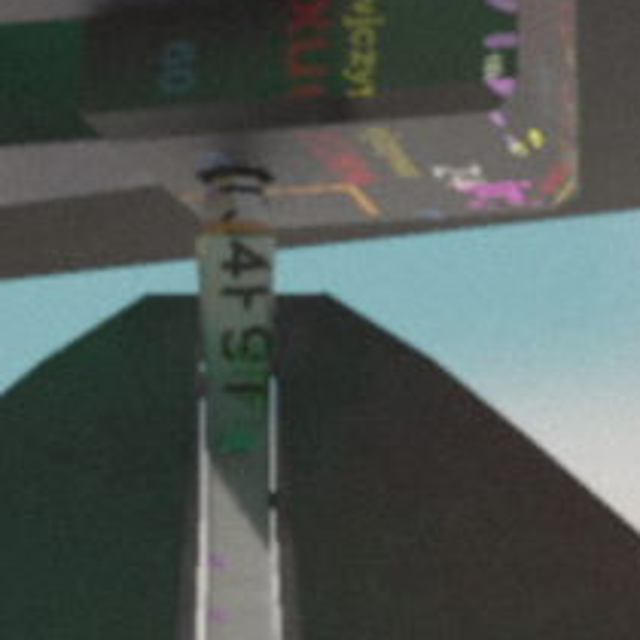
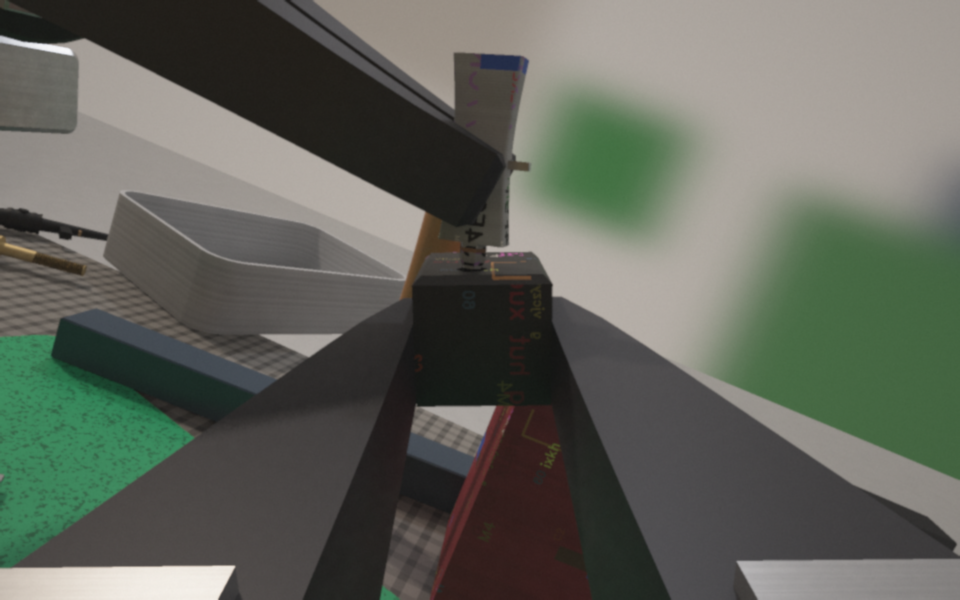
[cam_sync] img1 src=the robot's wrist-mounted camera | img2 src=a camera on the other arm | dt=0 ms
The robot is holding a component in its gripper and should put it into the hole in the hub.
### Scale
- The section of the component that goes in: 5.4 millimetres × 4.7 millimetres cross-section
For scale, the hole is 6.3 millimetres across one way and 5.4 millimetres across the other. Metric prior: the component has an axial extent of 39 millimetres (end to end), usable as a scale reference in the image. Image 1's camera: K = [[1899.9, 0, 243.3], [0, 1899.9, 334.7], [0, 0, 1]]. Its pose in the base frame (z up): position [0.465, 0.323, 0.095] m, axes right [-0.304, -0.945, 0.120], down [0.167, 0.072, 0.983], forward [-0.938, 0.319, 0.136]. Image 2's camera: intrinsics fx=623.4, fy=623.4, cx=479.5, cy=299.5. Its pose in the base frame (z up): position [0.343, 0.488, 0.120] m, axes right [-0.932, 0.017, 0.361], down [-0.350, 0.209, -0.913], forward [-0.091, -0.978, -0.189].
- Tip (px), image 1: (234, 181)
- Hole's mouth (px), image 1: (235, 177)
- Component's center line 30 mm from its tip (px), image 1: (239, 601)
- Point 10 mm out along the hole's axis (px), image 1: (231, 312)
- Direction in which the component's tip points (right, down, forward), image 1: [-0.01, -0.99, 0.12]
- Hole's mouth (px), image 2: (471, 269)
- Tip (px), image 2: (471, 267)
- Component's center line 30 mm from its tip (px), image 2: (486, 109)
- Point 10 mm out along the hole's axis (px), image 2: (470, 218)
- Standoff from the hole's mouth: 0 mm
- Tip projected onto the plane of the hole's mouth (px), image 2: (471, 269)
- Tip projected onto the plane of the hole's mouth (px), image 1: (234, 177)

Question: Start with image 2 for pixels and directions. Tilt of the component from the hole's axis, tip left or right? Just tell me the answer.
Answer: Left

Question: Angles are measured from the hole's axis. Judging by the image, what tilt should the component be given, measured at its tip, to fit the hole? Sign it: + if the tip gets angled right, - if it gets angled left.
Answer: 6°

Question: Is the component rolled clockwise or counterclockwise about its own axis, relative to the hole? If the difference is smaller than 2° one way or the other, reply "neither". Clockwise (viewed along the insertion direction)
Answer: Clockwise

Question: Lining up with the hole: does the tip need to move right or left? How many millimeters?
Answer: 0 mm

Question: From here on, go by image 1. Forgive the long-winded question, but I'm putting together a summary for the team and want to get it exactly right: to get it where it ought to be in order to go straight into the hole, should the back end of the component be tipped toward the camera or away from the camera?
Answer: Toward
